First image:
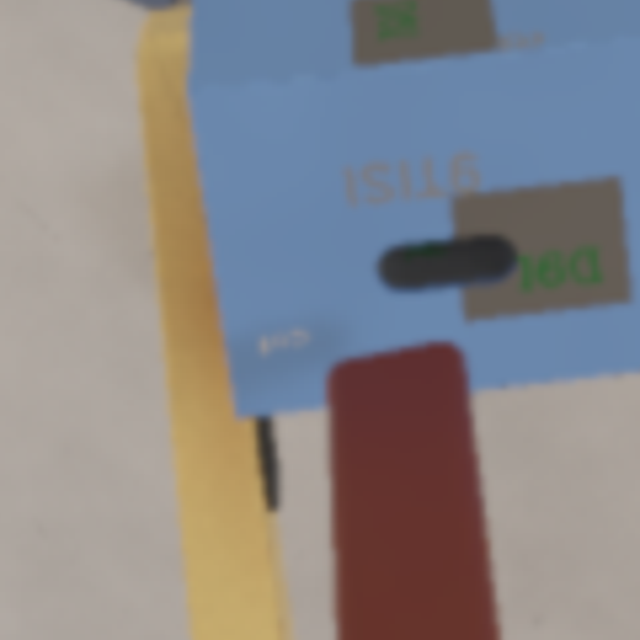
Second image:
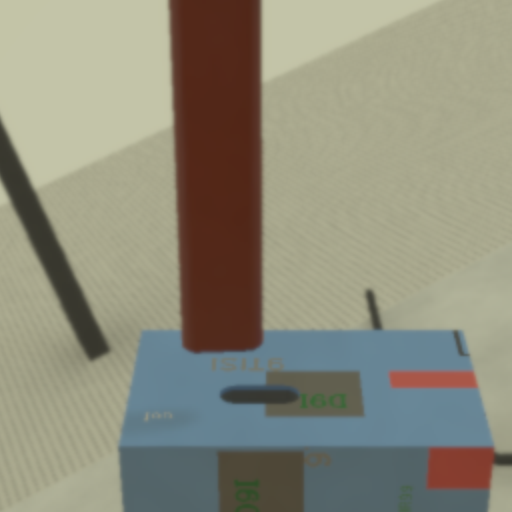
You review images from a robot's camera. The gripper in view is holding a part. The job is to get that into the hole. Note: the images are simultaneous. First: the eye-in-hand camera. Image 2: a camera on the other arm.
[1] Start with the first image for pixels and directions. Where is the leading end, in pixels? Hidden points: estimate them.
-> (395, 368)
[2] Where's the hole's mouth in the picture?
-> (447, 264)
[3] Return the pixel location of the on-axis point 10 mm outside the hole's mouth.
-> (457, 349)
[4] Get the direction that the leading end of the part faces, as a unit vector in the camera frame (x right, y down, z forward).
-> [-0.03, -0.33, 0.94]
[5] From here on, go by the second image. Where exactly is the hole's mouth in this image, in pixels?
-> (259, 394)
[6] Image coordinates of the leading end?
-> (222, 347)
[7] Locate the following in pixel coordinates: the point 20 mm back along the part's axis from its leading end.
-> (218, 162)
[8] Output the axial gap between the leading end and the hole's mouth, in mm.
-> 7.3
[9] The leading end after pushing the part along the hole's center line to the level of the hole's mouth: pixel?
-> (224, 407)
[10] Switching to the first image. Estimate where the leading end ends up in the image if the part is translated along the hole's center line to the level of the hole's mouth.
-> (390, 305)
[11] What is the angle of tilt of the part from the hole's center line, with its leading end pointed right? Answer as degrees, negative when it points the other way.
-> 0
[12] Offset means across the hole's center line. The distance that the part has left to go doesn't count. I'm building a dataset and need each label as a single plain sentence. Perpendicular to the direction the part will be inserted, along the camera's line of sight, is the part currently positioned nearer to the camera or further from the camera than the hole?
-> It is positioned further from the camera.
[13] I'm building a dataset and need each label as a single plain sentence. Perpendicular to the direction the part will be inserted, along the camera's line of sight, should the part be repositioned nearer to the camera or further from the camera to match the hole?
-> It should be repositioned nearer to the camera.
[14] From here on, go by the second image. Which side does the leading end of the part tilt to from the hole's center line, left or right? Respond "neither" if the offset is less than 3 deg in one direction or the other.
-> neither
